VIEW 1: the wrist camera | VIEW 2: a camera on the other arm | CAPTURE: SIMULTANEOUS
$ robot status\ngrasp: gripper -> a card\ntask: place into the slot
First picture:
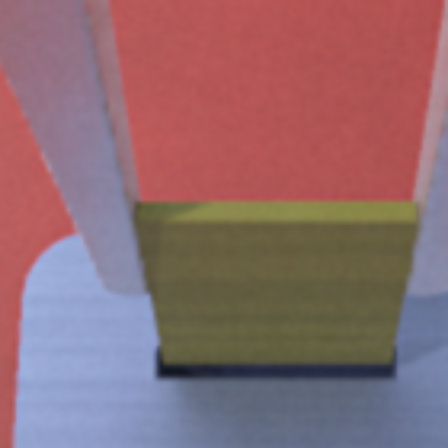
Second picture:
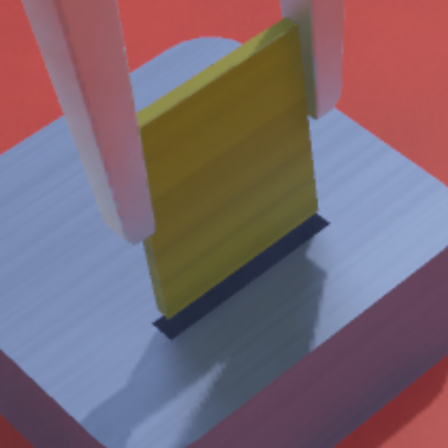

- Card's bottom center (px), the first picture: (277, 354)

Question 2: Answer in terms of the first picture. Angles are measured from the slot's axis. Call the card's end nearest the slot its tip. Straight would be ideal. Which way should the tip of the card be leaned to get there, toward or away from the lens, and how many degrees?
Away from the lens, 2°

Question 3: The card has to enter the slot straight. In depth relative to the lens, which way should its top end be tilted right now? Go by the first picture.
Toward the lens
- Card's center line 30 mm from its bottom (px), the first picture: (277, 221)

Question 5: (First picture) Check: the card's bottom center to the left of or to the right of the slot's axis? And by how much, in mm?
Right, 0.1 mm
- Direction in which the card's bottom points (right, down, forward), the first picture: [0.00, 0.37, 0.93]
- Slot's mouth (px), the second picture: (243, 272)
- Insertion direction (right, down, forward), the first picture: [0.00, 0.33, 0.94]
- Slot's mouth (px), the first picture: (276, 362)
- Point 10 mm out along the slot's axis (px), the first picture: (276, 328)
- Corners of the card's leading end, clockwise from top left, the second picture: (157, 310), (307, 203), (318, 211), (168, 320)
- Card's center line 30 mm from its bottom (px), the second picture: (212, 85)
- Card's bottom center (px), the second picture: (240, 260)
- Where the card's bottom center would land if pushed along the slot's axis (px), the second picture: (242, 273)
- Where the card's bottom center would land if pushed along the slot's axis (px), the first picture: (277, 362)
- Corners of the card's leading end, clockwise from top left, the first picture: (163, 345), (391, 344), (391, 363), (163, 363)
